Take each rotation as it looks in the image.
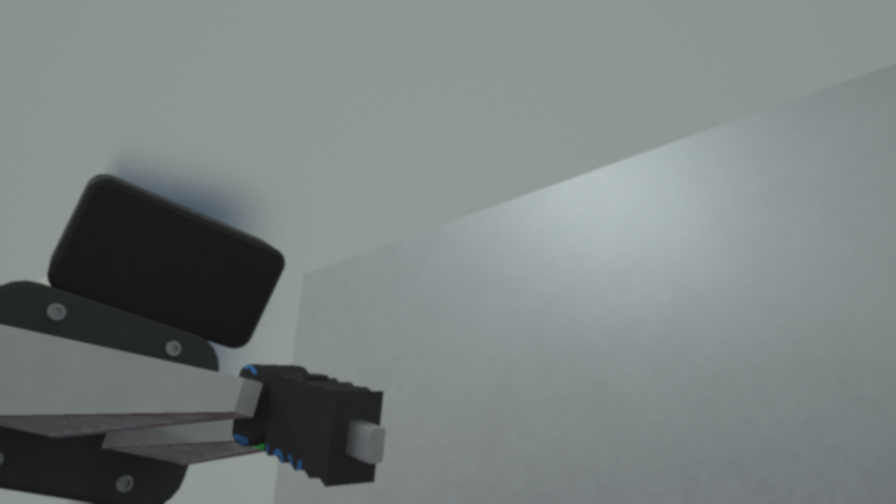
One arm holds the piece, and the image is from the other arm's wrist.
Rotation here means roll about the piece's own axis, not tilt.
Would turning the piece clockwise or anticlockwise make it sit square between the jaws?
clockwise
